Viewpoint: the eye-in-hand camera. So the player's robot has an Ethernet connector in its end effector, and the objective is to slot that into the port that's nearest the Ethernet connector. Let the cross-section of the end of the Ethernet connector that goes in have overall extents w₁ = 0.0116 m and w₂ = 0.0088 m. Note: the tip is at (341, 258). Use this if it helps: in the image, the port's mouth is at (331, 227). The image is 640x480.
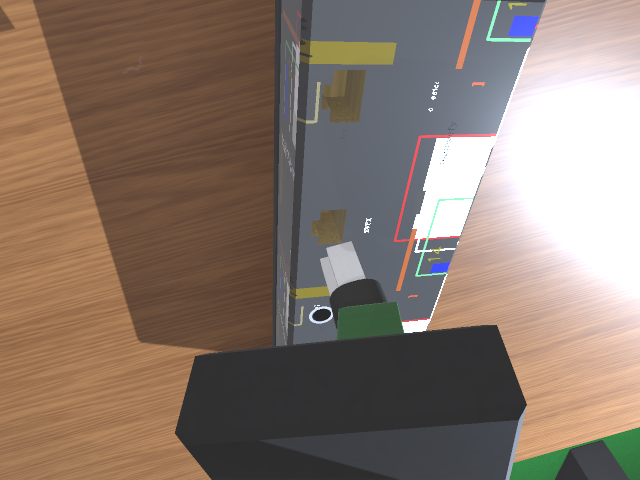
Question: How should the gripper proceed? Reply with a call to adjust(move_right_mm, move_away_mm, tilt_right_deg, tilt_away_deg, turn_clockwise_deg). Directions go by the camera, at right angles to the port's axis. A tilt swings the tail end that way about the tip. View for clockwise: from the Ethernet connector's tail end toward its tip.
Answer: adjust(0.3, 0.2, 0, -3, 14)
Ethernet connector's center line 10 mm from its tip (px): (351, 287)
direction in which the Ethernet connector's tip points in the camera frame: [-0.21, -0.68, 0.70]
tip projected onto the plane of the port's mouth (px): (330, 227)
